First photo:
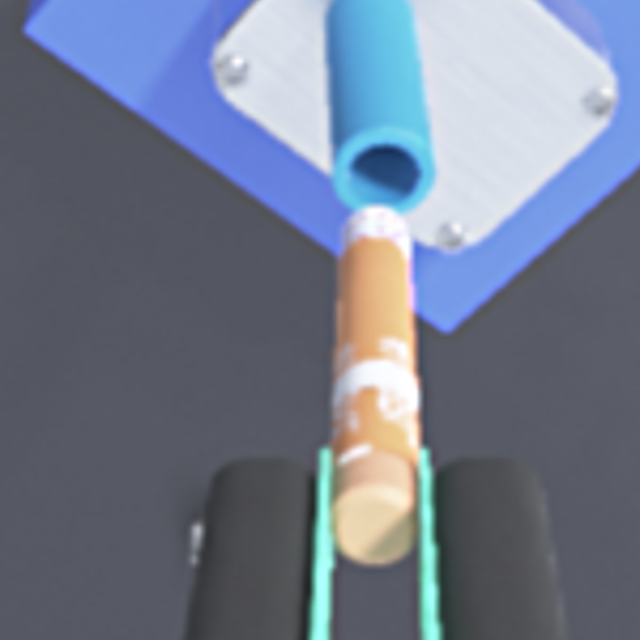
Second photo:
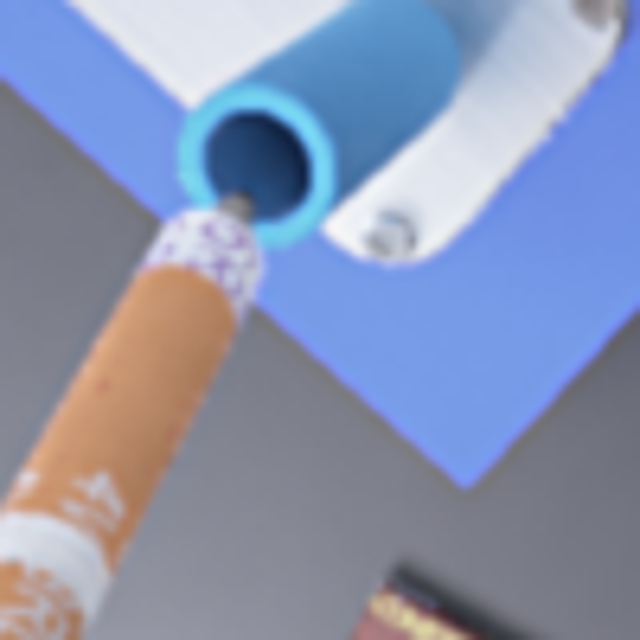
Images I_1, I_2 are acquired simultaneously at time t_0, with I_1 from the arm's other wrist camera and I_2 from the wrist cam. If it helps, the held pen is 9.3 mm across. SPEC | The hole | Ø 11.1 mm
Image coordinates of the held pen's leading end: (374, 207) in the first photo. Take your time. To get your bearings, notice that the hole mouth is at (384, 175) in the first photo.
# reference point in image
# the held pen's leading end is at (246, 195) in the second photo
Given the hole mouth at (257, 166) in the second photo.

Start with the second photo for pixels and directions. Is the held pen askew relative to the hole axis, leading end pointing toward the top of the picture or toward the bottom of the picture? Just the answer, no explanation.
up
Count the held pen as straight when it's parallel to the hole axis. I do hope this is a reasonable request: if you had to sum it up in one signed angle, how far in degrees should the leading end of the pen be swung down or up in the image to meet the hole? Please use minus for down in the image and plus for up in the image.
-12°
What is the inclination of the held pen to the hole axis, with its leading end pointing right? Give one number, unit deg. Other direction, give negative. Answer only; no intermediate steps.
-2
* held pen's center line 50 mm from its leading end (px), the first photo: (374, 362)
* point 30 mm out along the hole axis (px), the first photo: (395, 296)
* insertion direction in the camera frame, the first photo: [-0.05, -0.69, 0.72]
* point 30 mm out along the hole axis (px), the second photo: (143, 254)
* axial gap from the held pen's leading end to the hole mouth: 8.9 mm
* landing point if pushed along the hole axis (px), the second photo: (276, 171)
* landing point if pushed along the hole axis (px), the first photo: (371, 174)
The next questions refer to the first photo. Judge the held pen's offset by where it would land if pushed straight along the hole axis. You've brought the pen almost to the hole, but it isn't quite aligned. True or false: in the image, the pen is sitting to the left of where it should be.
True
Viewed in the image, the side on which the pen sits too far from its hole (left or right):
Left
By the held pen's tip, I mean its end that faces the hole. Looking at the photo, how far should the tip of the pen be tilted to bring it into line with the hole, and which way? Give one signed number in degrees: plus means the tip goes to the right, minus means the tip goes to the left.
-2°
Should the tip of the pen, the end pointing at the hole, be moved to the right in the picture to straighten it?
No
